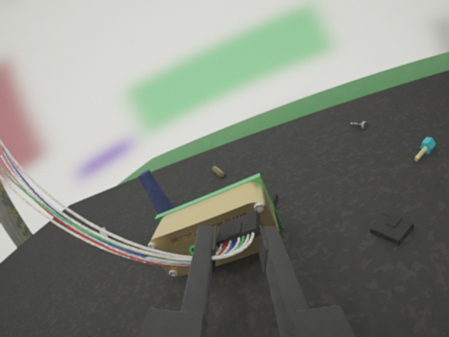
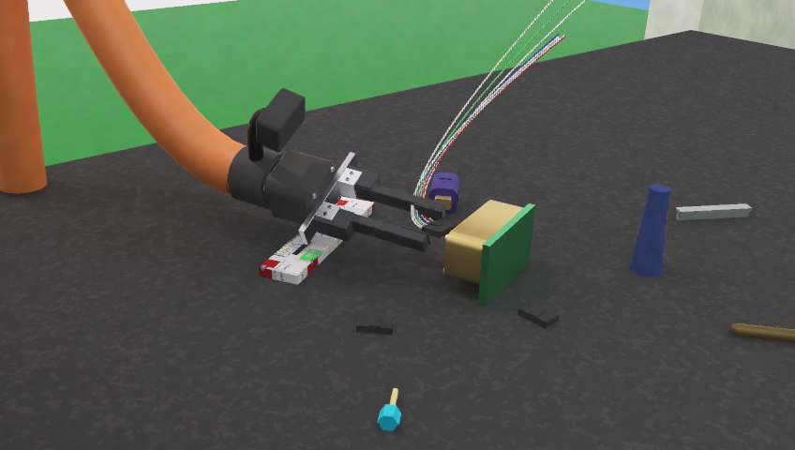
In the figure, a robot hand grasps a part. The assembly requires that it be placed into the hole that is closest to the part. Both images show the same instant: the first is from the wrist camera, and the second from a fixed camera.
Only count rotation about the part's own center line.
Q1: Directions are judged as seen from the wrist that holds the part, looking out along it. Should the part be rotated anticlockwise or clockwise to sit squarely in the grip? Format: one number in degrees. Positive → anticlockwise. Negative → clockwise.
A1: -31.6

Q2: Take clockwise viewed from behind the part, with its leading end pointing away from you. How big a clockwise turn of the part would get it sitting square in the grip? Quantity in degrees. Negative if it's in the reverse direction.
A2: 31.6

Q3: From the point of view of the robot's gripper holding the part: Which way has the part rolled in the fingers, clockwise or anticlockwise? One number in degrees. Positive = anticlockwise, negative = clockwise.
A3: 31.6

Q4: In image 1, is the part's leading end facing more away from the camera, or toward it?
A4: Away
